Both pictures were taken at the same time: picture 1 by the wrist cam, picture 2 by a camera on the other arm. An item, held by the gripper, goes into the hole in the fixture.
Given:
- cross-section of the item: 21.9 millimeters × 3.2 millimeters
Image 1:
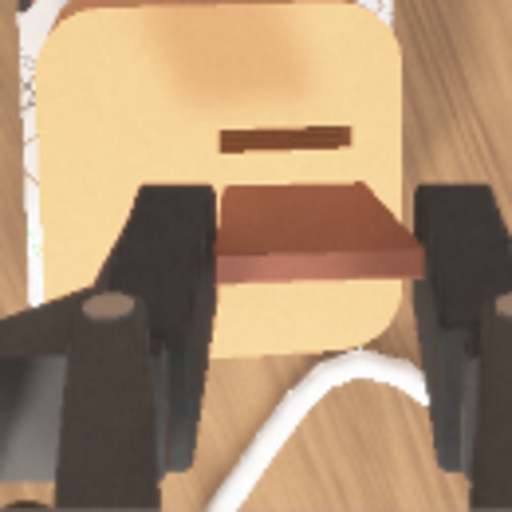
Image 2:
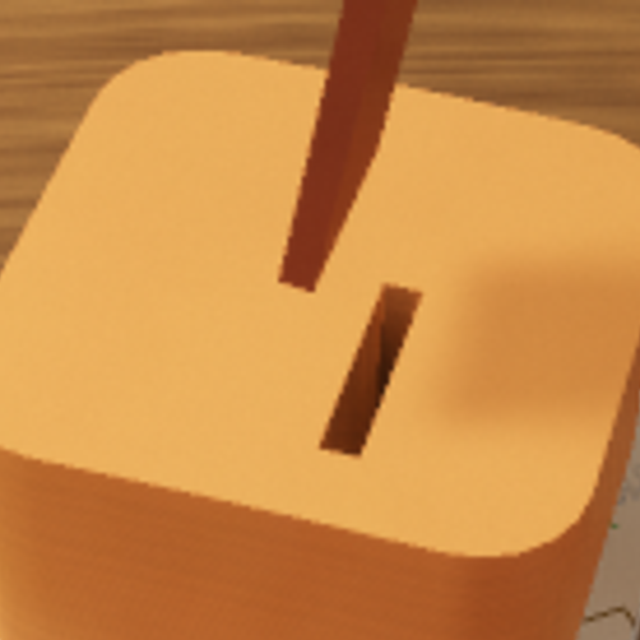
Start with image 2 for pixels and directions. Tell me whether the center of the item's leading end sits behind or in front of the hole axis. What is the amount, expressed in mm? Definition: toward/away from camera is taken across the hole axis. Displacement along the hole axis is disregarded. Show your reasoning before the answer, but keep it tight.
Image 2: leading end at (329, 214), hole at (372, 367)
Image 1: leading end at (293, 194), hole at (286, 139)
Let g be the gap along the axis, d the offset away from image 2's camera, and s the offset to the right in image 2
s ≈ -4.4 mm
In image 2 it looks 13.6 mm out along the axis: 0.69 g + 0.73 d + 0.01 s = 13.6
In image 1 it looks -3.1 mm across the axis (right is positive): -0.97 d + 0.23 s = -3.1
Solving: g = 17.5 mm, d = 2.2 mm
So: 2.2 mm behind
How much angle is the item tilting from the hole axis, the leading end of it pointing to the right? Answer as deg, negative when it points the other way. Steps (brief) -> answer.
Leading end at (329, 214)
20 mm back along its center line: (372, 41)
If it were straight, that would be at (334, 42)
The difference has a component of 38.6 px to the right
At about 12.21 px/mm, that's 38.6 / 12.21 = 3.2 mm
Its rear end leans asin(3.2 / 20) = 9° that way, so its leading end points to the left
So: -9
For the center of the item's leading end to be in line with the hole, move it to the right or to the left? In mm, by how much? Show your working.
Leading end at (329, 214), hole at (372, 367)
Gap along the axis ≈ 17.6 mm
Pushed straight in, it lands at (325, 349)
Its miss has a component of 47.7 px to the left
Scale that way ≈ 10.72 px/mm
Offset = 47.7 / 10.72 = 4.4 mm
So: 4.4 mm right
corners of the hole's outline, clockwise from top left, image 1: (218, 130), (353, 125), (353, 148), (219, 153)
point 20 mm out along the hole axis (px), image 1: (301, 167)
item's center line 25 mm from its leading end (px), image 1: (301, 215)
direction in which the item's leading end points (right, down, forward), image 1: [-0.06, 0.01, 1.00]
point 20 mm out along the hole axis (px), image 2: (380, 213)
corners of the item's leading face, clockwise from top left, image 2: (344, 140), (377, 150), (312, 294), (277, 283)
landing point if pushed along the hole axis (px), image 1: (281, 167)
